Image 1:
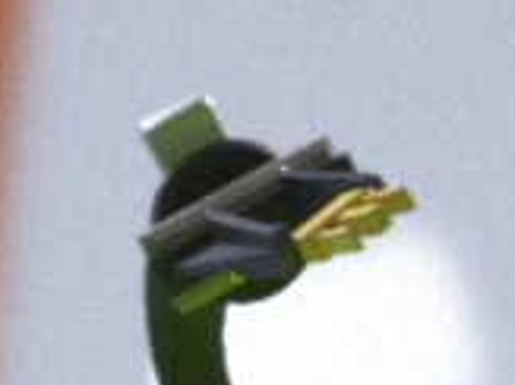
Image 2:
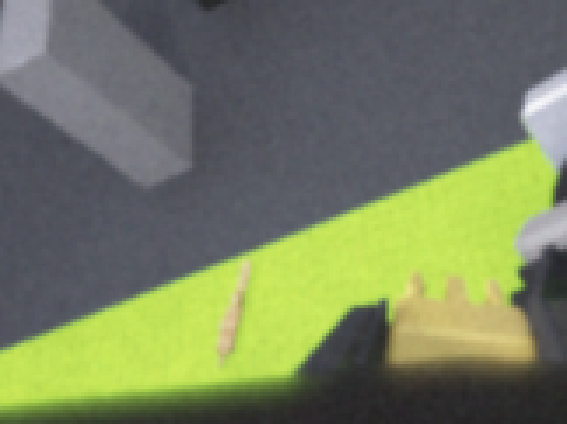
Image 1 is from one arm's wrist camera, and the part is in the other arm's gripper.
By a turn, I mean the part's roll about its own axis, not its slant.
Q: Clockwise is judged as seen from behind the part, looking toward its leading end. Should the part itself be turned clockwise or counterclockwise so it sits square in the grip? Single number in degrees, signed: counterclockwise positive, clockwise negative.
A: 8
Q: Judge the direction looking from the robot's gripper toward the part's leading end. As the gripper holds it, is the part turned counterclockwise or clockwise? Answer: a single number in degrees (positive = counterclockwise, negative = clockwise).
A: -8
